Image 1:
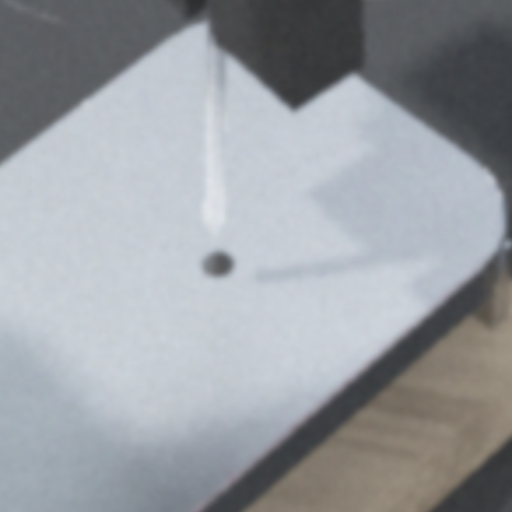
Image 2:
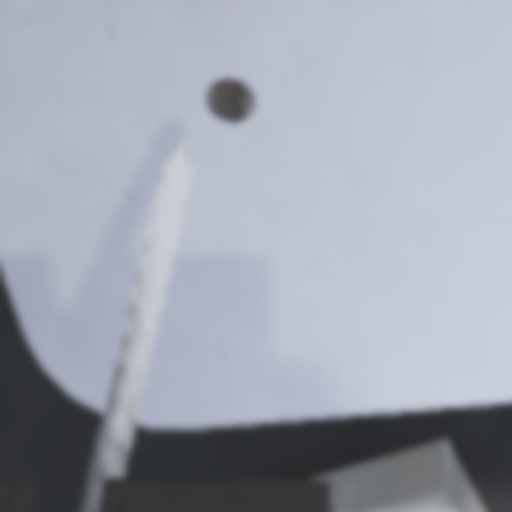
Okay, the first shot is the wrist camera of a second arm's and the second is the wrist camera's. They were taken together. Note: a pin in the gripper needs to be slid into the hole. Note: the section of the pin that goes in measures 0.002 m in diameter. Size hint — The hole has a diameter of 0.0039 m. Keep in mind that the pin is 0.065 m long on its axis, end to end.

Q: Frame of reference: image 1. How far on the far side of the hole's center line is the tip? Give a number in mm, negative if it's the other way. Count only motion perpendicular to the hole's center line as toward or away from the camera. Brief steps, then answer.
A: Image 1: tip at x=214, y=236, hole at x=218, y=264
Image 2: tip at x=184, y=145, hole at x=230, y=100
Let g be the gap along the axis, d the offset away from image 1's camera, and s the offset to the right in image 1
s ≈ -0.1 mm
In image 1 it looks 3.2 mm out along the axis: 0.61 g + 0.79 d = 3.2
In image 2 it looks -2.6 mm across the axis (right is positive): 0.94 d - 0.33 s = -2.6
Solving: g = 8.9 mm, d = -2.8 mm
So: -2.8

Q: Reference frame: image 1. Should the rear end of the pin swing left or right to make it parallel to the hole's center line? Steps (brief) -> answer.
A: Tip at x=214, y=236
20 mm back along its center line: x=216, y=118
If it were straight, that would be at x=204, y=119
The difference has a component of 11.8 px right
At about 9.44 px/mm, that's 11.8 / 9.44 = 1.3 mm
Its rear end leans asin(1.3 / 20) = 4° that way, so its tip points left
So: left

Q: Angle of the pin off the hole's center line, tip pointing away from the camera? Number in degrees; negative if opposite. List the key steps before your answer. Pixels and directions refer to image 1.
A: If it were straight, the pin would be seen about 38° from end-on
It's seen about 39° from end-on
Its rear end leans 39 - 38 = 1° farther from the camera, so its tip points closer to the camera
So: -1

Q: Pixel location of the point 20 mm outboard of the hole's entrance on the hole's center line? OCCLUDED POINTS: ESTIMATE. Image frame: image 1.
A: x=208, y=152

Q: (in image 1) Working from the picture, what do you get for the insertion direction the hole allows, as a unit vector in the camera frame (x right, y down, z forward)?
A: [-0.02, 0.63, 0.78]

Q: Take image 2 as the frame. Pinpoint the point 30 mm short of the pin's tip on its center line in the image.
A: x=115, y=436

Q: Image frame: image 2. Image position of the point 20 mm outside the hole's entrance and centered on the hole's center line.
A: x=202, y=257

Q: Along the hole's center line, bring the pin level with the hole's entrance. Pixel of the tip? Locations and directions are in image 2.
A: x=198, y=80

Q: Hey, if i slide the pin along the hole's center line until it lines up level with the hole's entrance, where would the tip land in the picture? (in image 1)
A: x=218, y=283
